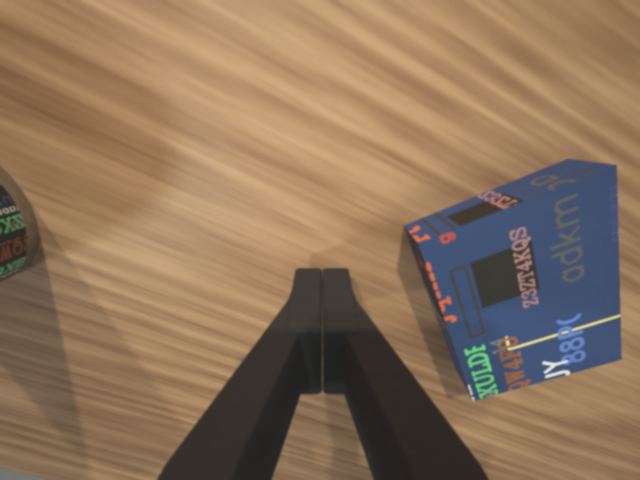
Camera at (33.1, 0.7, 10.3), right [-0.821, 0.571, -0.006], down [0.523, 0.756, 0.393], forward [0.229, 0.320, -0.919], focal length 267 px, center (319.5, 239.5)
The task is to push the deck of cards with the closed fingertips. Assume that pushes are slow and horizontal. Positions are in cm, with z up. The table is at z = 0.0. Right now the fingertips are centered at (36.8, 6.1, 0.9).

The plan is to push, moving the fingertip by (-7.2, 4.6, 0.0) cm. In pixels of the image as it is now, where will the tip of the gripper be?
(527, 288)

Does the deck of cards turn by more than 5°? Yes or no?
Yes
